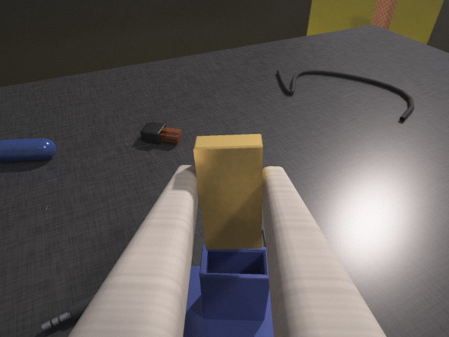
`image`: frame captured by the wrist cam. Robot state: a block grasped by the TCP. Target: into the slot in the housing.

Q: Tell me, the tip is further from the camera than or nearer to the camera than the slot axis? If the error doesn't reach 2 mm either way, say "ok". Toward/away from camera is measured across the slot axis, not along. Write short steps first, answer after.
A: Tip at (233, 242), slot at (235, 261)
Gap along the axis ≈ 12.1 mm
Pushed straight in, it lands at (233, 259)
Its miss has a component of 1.9 px further from the camera
Scale that way ≈ 1.95 px/mm
Offset = 1.9 / 1.95 = 1.0 mm
=> ok
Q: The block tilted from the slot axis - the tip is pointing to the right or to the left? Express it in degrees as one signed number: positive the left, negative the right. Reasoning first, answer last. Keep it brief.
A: Tip at (233, 242)
30 mm back along its center line: (230, 184)
If it were straight, that would be at (235, 189)
The difference has a component of 4.9 px to the left
At about 2.77 px/mm, that's 4.9 / 2.77 = 1.8 mm
Its tail end leans asin(1.8 / 30) = 3° that way, so its tip points to the right
=> -3
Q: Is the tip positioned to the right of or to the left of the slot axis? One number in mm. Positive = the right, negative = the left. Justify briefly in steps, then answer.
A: Tip at (233, 242), slot at (235, 261)
Gap along the axis ≈ 12.1 mm
Pushed straight in, it lands at (233, 259)
Its miss has a component of 2.2 px to the left
Scale that way ≈ 2.28 px/mm
Offset = 2.2 / 2.28 = 1.0 mm
=> -1.0
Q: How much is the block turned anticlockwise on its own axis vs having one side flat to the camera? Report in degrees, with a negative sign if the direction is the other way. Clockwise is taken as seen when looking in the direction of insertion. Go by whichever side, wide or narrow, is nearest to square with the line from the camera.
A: -3
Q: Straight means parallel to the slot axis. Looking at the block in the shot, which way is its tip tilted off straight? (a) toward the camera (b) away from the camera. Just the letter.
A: a
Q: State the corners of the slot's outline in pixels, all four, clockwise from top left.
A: (207, 249), (263, 251), (265, 273), (205, 271)
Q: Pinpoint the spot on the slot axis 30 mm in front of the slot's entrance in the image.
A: (237, 214)
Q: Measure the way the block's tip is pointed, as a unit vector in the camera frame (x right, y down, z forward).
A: [0.06, 0.82, 0.57]
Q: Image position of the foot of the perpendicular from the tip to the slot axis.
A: (236, 244)
